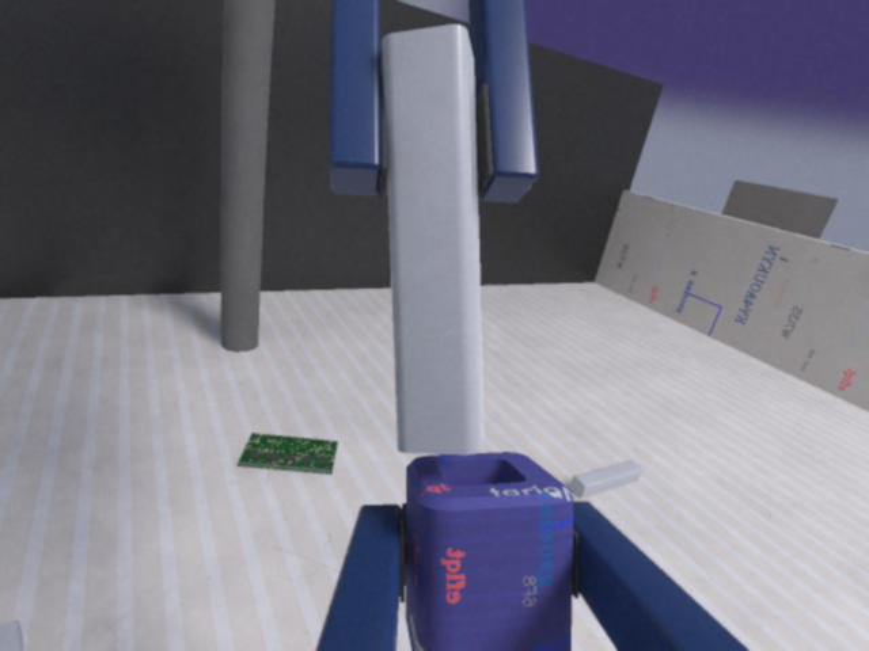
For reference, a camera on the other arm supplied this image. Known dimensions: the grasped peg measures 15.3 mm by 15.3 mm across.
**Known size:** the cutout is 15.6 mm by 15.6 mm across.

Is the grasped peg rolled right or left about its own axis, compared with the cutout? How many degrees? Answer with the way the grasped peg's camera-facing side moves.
left, 21 degrees

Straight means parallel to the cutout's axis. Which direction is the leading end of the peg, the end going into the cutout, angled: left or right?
right

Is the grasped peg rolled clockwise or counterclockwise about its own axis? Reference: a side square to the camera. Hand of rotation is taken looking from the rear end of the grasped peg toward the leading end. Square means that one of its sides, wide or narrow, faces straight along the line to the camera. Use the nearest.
clockwise

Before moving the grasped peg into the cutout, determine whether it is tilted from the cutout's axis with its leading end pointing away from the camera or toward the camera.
away

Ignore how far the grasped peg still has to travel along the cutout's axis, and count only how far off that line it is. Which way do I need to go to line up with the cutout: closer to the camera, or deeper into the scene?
Deeper into the scene.

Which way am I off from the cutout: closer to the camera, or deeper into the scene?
Closer to the camera.

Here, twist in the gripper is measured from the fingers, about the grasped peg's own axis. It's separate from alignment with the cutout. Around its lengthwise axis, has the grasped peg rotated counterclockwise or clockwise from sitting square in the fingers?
clockwise
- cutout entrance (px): (479, 471)
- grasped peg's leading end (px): (442, 441)
